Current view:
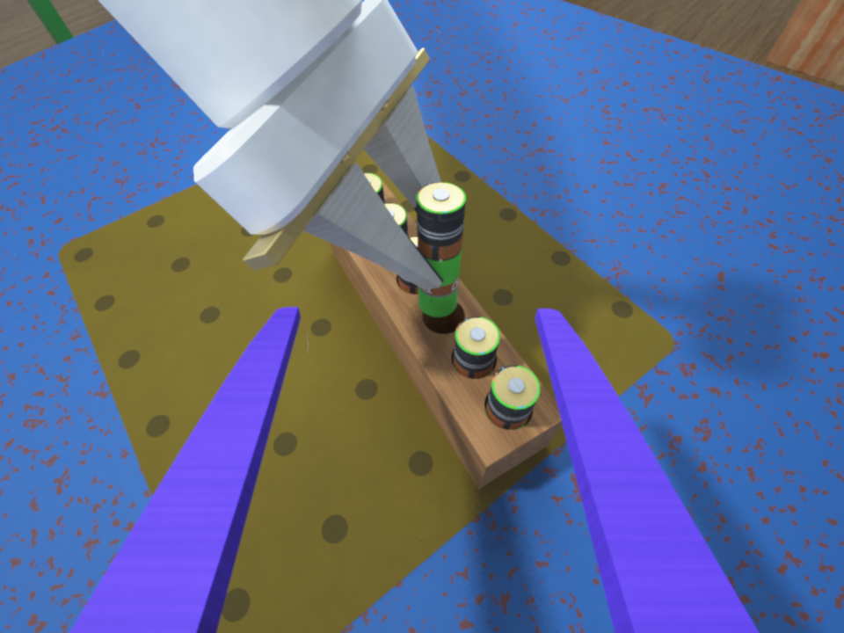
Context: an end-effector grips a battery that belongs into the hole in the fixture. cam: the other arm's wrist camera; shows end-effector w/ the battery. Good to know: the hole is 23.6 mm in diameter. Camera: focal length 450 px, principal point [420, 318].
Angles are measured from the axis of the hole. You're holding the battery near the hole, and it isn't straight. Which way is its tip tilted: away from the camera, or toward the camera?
toward
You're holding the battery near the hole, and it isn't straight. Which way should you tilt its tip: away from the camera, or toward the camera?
away
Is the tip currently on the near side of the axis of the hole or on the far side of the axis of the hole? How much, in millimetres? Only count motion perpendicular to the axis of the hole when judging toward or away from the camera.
4.8 mm to the far side
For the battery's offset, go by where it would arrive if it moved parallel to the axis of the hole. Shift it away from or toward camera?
Toward
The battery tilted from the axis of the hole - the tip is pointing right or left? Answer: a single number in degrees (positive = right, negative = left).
-1
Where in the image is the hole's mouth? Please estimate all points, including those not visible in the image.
[443, 315]
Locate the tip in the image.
[437, 302]
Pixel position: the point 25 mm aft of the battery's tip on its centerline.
[438, 270]
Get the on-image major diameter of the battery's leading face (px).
38
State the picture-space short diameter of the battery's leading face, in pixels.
29
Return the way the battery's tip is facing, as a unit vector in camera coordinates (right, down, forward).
[0.01, 0.61, 0.79]
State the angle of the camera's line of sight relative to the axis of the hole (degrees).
32
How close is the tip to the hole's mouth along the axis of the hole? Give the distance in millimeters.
6.0 mm
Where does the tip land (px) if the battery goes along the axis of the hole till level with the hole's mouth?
[437, 308]
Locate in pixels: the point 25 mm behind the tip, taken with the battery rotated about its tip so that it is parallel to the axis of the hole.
[437, 274]
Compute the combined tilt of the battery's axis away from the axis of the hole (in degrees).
6
